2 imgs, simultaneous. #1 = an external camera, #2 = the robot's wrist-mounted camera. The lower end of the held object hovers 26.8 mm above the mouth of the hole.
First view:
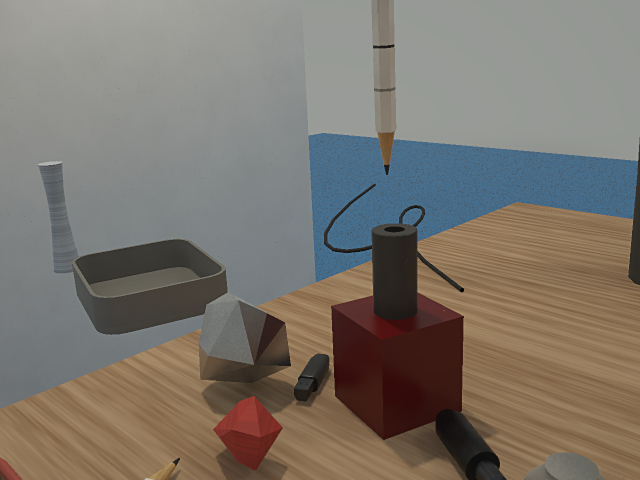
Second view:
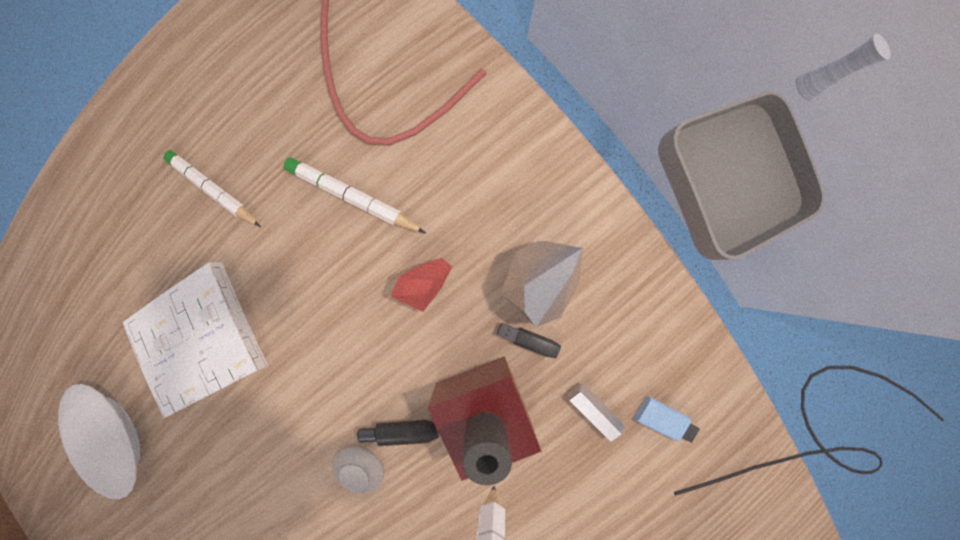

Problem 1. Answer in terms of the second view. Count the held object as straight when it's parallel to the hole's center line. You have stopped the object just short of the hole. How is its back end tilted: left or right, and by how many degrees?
Left, 4°
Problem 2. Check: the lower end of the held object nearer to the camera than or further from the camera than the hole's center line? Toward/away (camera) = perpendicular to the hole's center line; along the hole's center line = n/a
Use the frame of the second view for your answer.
nearer
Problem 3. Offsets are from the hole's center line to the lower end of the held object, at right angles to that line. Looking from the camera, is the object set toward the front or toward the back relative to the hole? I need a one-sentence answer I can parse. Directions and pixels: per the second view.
It is set toward the front.
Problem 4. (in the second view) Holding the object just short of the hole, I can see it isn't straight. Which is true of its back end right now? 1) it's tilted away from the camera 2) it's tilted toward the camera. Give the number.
2
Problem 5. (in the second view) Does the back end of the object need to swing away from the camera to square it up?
Yes
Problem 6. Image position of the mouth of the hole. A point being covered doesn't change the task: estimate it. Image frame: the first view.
(394, 229)
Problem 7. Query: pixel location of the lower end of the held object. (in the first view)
(387, 174)
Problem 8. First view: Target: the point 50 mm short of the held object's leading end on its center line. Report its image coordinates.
(384, 67)
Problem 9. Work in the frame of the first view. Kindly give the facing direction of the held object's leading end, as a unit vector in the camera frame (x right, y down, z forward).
[0.06, 0.93, 0.35]
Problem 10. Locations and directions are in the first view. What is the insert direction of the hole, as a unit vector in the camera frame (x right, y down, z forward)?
[0.05, 0.96, 0.29]
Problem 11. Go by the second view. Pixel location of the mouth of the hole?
(487, 464)
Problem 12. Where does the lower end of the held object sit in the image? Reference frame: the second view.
(493, 486)
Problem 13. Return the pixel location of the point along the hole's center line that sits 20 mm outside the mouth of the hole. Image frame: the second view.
(488, 485)
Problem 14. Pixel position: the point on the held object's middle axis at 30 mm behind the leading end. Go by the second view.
(491, 526)
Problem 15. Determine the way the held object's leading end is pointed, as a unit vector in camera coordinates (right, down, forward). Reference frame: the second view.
[0.06, 0.02, 1.00]
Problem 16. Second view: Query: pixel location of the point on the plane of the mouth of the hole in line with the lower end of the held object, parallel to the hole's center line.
(491, 459)
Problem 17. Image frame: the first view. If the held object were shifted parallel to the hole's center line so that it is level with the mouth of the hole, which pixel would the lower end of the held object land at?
(387, 228)
